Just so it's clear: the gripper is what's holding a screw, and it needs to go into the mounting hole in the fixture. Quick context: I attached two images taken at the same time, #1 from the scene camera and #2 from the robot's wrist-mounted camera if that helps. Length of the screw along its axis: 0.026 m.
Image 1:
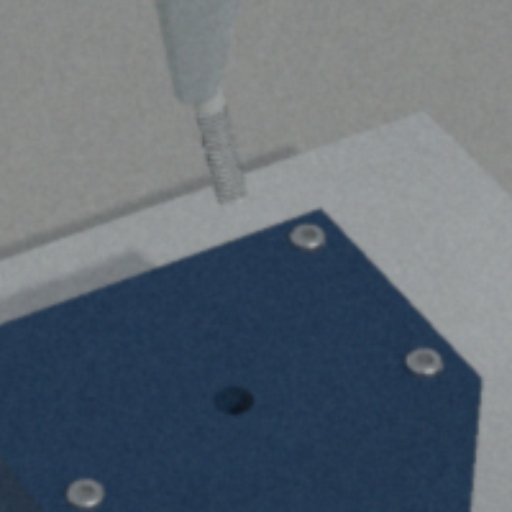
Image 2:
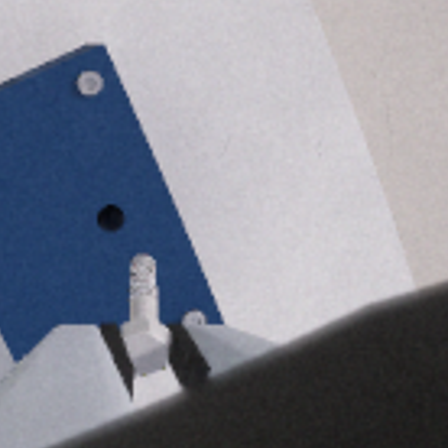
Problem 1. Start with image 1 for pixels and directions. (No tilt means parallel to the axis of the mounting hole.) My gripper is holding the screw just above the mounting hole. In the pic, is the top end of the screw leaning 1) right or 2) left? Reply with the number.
2
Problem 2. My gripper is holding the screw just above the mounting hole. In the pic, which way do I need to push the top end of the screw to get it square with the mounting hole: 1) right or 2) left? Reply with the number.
1
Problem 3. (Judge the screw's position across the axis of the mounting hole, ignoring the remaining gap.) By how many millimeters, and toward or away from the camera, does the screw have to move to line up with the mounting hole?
1.0 mm away from the camera.
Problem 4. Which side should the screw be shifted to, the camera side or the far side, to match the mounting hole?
The far side, 1.0 mm.
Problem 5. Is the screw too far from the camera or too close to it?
Too close to the camera, by 1.0 mm.
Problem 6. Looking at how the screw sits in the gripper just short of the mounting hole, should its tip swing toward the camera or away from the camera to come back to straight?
Its tip should swing 6° away from the camera.
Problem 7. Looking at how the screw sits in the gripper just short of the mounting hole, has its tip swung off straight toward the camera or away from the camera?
Its tip has swung 6° toward the camera.
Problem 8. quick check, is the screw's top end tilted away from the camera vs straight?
yes
